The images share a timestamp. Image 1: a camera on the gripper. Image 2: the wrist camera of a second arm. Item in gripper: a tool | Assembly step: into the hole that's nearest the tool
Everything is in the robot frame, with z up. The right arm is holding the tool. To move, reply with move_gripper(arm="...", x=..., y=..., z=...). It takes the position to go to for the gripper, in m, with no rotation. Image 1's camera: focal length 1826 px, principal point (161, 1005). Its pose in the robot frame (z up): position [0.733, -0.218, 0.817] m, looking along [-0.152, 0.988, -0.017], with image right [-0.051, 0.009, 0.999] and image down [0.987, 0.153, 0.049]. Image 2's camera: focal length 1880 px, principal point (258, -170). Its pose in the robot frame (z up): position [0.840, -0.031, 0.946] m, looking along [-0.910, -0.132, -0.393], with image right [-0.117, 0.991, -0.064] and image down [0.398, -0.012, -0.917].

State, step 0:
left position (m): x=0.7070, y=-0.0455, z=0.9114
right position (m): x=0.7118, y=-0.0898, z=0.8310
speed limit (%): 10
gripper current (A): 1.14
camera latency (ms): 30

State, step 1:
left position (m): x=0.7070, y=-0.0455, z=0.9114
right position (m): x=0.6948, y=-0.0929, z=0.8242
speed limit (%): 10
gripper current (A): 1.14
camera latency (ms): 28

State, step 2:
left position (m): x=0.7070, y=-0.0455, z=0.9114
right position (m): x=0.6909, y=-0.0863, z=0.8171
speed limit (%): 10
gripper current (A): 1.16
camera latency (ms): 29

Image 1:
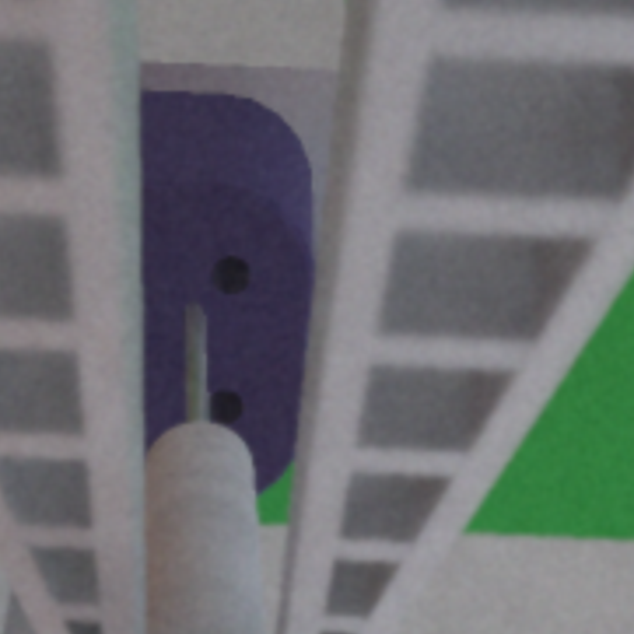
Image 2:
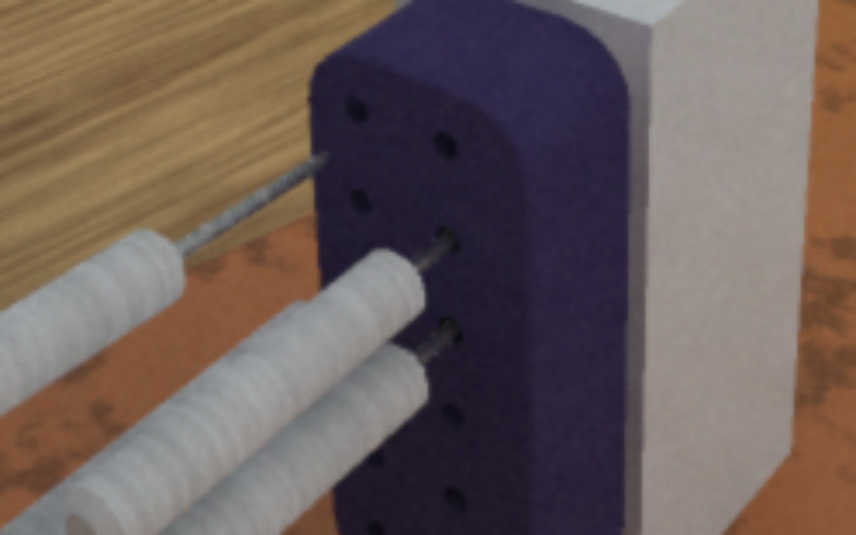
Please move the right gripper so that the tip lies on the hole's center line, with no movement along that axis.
move_gripper(arm="right", x=0.6908, y=-0.0864, z=0.8207)
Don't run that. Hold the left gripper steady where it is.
move_gripper(arm="left", x=0.7070, y=-0.0455, z=0.9114)
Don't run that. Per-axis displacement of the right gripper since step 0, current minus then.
x=-0.0209, y=0.0035, z=-0.0139
